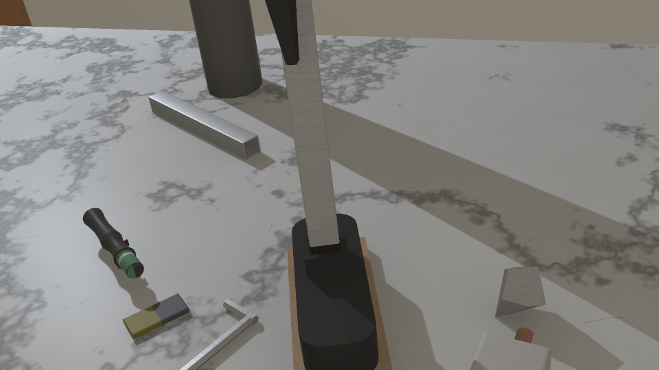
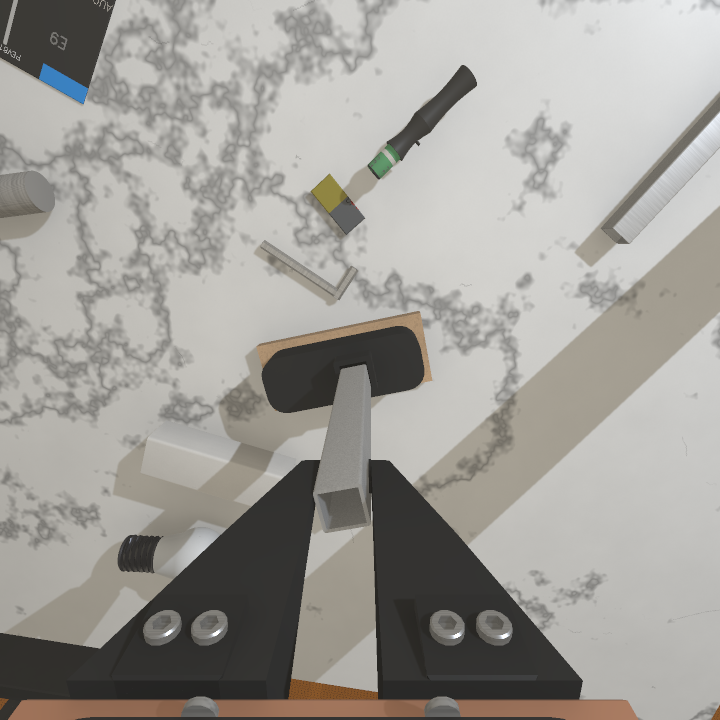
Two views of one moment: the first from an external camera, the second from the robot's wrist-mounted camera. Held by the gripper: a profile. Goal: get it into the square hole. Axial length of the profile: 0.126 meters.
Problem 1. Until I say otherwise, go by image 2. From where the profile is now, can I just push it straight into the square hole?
Yes. It's lined up and straight, so slide it straight in.
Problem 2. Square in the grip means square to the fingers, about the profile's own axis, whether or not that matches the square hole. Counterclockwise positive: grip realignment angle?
-12.1°
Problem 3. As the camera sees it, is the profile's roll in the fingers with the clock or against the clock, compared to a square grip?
against the clock
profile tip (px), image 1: (323, 236)
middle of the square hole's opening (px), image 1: (324, 243)
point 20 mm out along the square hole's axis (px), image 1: (320, 211)
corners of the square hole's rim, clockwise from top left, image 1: (307, 235), (338, 231), (341, 251), (309, 255)
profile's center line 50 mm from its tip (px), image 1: (312, 151)
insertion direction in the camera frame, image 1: [0.10, 0.82, 0.56]
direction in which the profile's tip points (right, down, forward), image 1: [0.10, 0.83, 0.56]
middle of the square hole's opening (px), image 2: (355, 376)
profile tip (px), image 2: (355, 378)
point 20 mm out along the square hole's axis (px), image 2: (354, 388)
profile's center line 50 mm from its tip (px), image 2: (352, 412)
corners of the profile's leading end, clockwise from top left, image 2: (340, 369), (365, 364), (371, 388), (346, 393)
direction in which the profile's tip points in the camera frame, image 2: [0.02, -0.29, 0.96]
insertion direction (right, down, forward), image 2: [0.02, -0.30, 0.95]
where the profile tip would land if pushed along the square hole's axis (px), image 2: (356, 376)
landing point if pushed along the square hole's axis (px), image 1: (324, 242)
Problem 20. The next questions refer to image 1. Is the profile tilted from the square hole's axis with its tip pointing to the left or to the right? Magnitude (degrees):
right, 0.1 deg
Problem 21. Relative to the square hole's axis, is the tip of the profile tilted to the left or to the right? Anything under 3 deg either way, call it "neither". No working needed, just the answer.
neither
